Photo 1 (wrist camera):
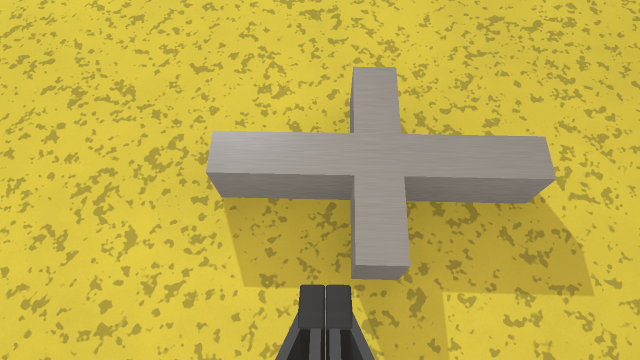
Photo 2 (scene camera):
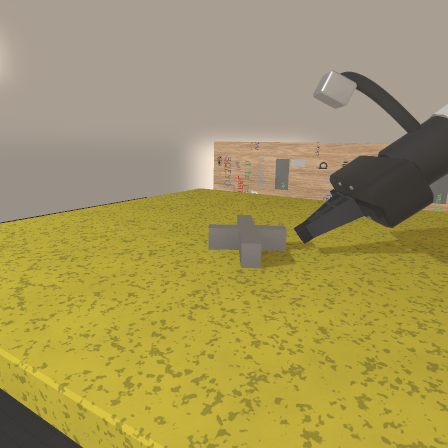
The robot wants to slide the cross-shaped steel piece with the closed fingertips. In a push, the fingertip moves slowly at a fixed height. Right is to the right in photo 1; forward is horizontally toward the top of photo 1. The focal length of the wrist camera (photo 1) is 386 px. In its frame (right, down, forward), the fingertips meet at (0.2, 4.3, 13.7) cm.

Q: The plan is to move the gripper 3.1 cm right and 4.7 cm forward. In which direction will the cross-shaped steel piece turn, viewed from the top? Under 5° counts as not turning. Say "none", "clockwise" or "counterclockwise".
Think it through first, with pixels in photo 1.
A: The push goes from (325, 301) to (401, 182).
In photo 1, it goes mostly up.
The center of mass is at (374, 168). Projected to the push's height, it's at (376, 159).
The push's line passes right of the center of mass.
Pushing up, right of the center of mass, turns it counterclockwise.
Answer: counterclockwise

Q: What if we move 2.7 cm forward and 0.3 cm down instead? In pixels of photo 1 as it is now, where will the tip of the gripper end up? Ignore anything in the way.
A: (324, 231)

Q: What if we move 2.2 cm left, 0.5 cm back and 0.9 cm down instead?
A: (265, 320)

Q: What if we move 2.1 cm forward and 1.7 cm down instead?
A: (325, 254)
